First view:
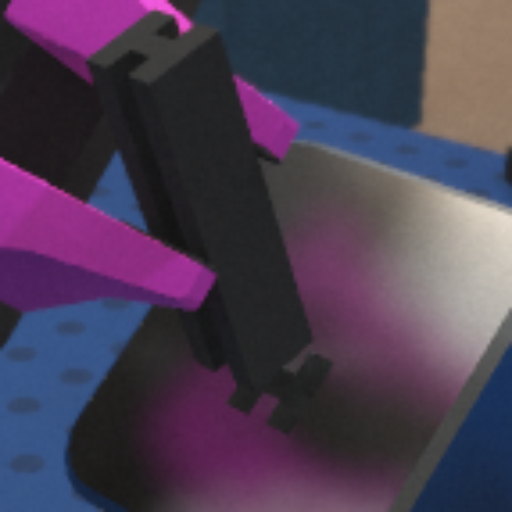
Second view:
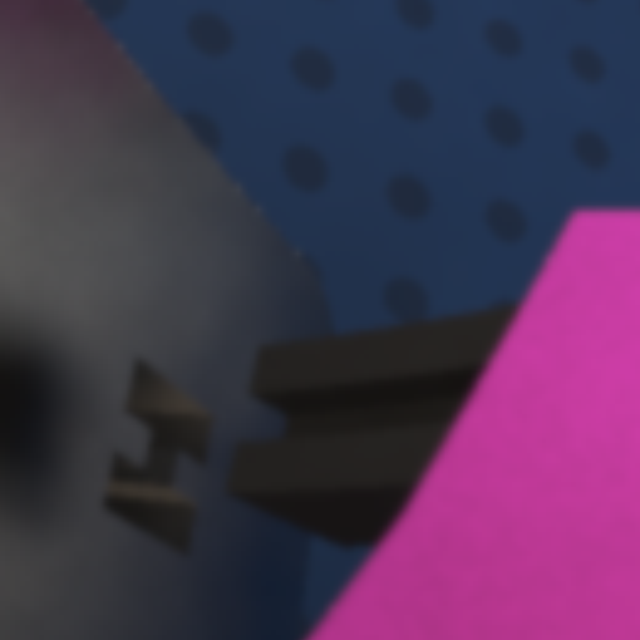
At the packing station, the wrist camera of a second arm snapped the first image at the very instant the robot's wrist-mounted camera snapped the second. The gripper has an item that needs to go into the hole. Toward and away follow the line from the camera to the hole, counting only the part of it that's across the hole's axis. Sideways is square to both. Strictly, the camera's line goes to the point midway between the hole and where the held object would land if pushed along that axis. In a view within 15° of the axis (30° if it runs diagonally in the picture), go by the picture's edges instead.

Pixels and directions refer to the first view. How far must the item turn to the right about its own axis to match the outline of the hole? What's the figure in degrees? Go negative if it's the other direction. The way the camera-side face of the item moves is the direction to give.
2.3
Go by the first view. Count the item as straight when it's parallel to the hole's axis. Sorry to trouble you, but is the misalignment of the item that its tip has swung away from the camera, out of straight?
No
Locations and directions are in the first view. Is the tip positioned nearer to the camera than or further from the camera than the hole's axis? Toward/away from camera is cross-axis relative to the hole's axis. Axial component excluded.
Nearer
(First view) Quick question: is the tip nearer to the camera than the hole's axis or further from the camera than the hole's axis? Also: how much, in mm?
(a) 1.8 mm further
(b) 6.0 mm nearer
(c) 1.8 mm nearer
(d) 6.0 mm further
c
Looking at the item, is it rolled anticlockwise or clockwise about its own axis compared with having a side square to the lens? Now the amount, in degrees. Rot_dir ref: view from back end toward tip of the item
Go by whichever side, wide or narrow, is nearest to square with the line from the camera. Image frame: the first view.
33.3° anticlockwise
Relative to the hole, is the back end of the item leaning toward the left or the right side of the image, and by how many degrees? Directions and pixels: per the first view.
Toward the right side, 18.6 degrees
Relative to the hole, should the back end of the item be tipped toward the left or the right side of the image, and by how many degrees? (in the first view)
Toward the left side, 18.6 degrees
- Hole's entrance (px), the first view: x=279, y=383
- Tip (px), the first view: x=254, y=351
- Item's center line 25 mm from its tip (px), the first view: x=211, y=224
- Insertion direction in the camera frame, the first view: [0.45, 0.51, 0.73]
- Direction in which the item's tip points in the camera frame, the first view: [0.26, 0.76, 0.60]
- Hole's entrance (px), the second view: x=161, y=459
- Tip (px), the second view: x=300, y=448
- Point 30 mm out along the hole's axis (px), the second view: x=515, y=477
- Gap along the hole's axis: 12.3 mm
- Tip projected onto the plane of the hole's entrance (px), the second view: x=165, y=438
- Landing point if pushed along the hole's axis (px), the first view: x=288, y=387
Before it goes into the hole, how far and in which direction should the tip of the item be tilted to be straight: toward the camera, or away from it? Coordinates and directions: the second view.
19.1° toward the camera
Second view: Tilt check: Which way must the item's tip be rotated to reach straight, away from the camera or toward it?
The tip must be rotated 19.1° toward the camera.
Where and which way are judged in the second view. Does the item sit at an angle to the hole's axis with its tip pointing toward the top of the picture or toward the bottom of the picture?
Down
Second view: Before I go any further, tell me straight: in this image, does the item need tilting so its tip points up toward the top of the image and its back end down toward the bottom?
Yes
